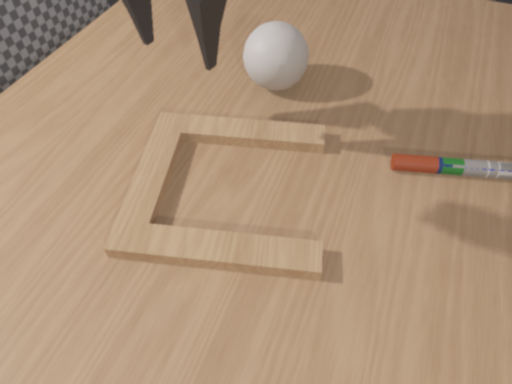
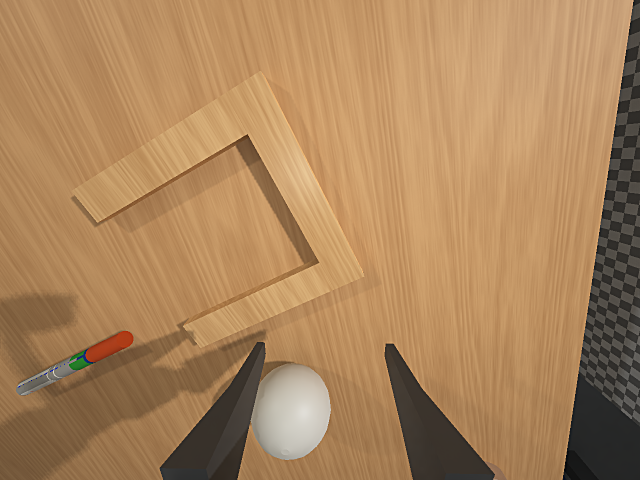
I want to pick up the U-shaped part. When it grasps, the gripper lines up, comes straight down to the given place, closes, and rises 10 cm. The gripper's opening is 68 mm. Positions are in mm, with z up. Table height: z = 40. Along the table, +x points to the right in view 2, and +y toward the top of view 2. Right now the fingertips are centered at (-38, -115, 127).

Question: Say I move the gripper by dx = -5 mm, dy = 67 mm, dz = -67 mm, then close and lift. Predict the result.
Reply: The fingers miss it, and close on air.

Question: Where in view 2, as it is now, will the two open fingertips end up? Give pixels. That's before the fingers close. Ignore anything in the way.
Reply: (272, 208) and (364, 208)

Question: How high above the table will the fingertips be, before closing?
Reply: 21 mm

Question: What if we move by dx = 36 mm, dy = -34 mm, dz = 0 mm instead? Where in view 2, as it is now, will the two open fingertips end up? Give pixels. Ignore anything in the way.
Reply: (328, 392) and (440, 394)

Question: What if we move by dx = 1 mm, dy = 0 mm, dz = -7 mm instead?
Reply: (270, 339) and (384, 340)

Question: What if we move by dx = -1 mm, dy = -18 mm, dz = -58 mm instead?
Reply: (281, 313) and (364, 313)

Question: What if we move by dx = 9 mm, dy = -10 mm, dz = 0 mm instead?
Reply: (281, 361) and (399, 362)

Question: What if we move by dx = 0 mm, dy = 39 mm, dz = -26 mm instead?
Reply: (270, 266) and (380, 266)

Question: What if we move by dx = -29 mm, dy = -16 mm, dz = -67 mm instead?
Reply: (251, 304) and (330, 304)

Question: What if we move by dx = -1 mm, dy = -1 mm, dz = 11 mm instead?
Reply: (258, 364) and (387, 366)
